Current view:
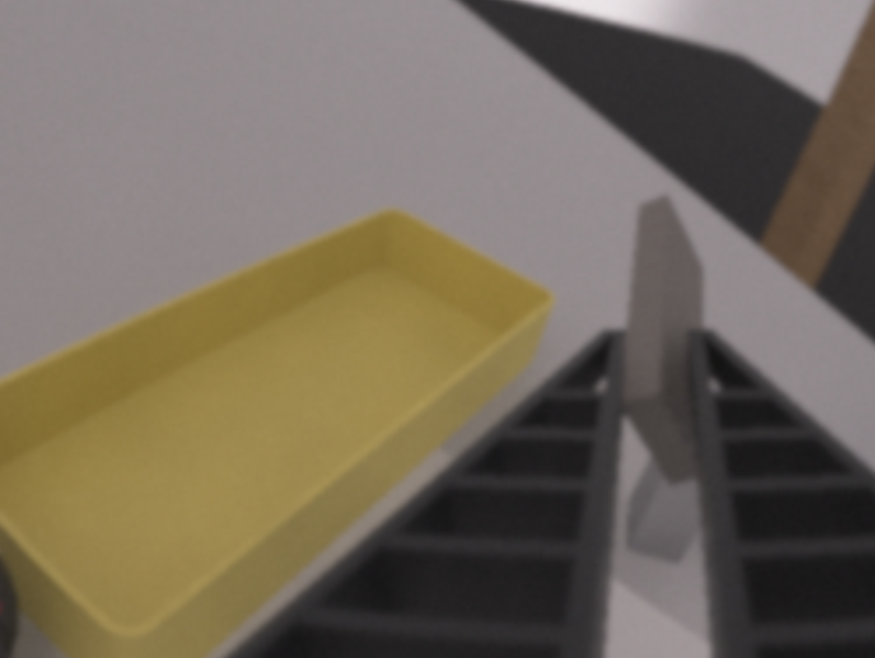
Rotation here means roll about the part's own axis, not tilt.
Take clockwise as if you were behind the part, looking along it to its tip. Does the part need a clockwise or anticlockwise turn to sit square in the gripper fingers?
Clockwise

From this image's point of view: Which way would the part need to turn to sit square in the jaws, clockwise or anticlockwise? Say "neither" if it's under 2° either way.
Clockwise
